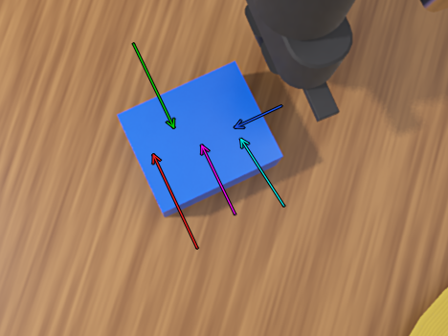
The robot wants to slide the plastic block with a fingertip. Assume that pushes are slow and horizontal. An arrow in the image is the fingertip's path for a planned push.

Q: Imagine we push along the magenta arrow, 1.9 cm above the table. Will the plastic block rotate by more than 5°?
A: No
